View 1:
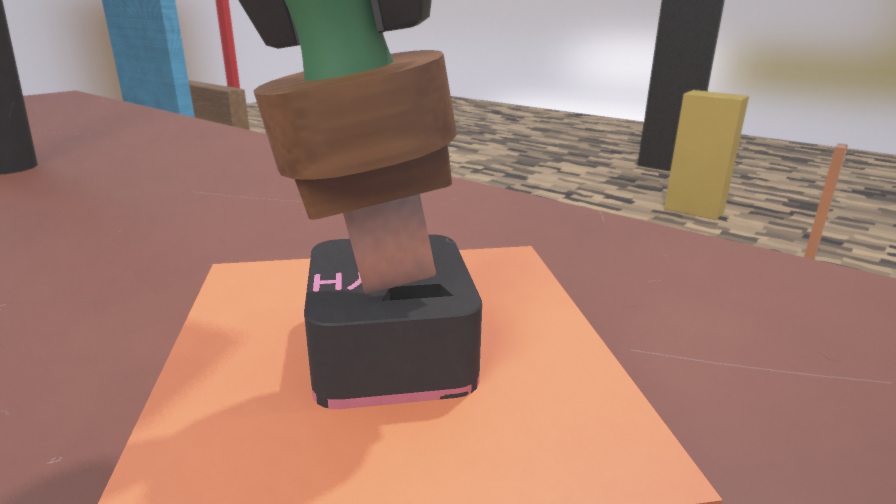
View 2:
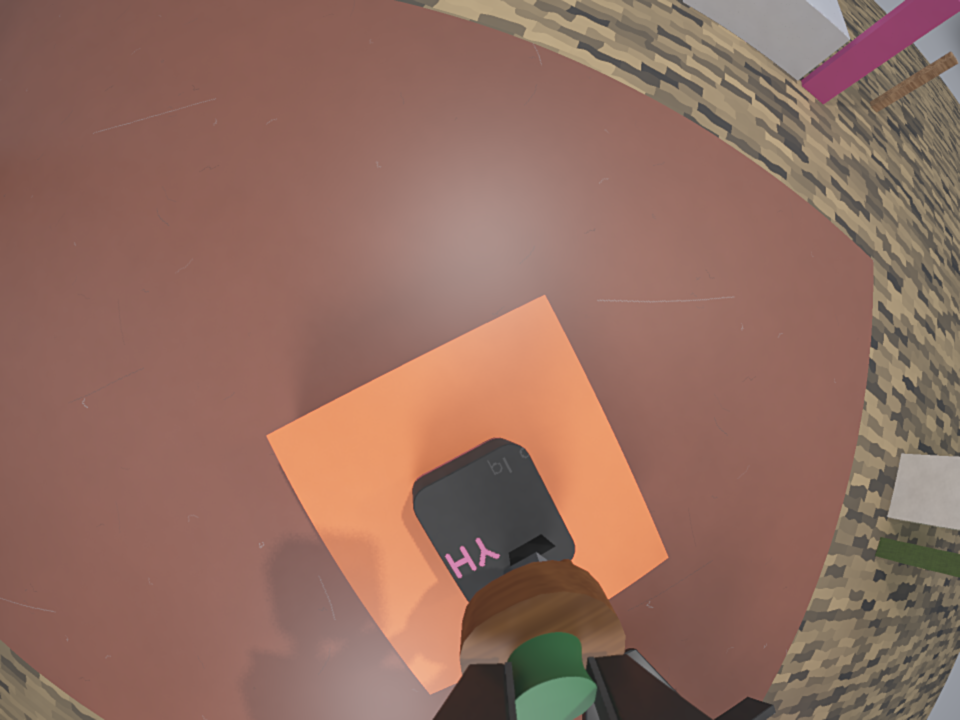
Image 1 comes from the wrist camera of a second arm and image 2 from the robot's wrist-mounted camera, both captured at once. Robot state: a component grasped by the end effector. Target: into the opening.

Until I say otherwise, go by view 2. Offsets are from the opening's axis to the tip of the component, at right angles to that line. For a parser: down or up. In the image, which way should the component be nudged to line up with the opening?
up
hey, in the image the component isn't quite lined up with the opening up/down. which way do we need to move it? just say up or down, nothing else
up
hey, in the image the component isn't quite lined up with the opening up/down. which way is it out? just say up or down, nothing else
down
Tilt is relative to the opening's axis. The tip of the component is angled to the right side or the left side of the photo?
It is angled to the right side.
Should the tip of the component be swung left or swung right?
It should be swung left.
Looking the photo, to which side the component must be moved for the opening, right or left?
Right
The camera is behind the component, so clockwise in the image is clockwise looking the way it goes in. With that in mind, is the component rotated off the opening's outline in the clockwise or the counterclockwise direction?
It's rotated off in the counterclockwise direction.
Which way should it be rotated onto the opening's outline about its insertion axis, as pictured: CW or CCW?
CW
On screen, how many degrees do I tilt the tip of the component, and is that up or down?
5°, down
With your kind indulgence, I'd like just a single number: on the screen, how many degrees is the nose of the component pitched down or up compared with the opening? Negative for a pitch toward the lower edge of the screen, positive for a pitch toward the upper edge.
+5°
